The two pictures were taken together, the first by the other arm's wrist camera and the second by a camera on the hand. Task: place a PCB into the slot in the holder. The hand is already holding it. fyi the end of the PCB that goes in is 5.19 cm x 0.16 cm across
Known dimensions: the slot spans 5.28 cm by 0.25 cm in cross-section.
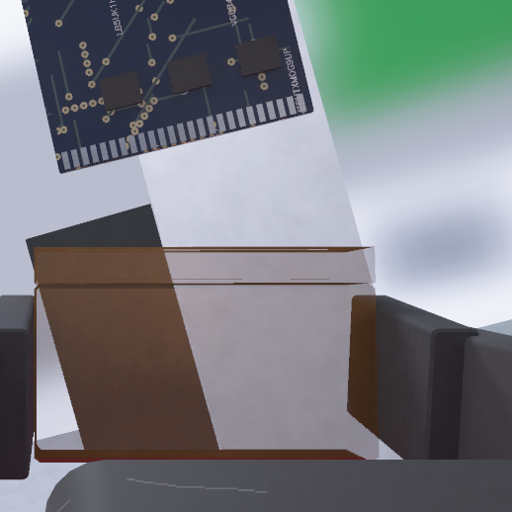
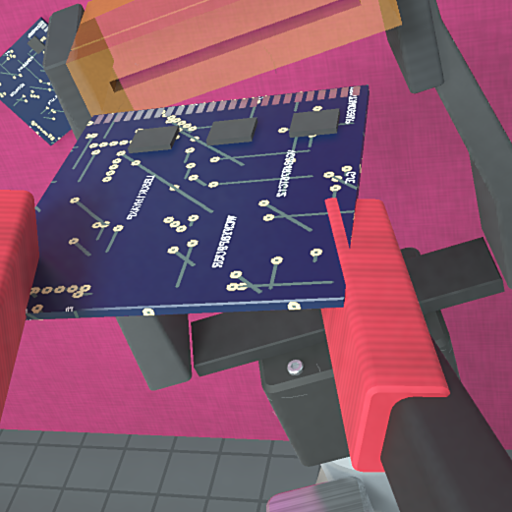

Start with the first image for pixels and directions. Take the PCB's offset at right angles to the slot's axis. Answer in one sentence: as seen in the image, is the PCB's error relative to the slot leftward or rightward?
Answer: Its error is leftward.

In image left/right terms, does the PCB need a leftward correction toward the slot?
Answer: No

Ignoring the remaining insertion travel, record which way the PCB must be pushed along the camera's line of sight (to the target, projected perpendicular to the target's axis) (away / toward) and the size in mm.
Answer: Away, 3.1 mm

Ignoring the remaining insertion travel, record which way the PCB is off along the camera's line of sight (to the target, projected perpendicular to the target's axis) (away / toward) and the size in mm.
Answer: Toward, 3.1 mm

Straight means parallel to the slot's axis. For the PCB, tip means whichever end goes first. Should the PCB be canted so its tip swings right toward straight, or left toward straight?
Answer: Left

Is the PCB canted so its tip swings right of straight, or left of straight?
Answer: Right
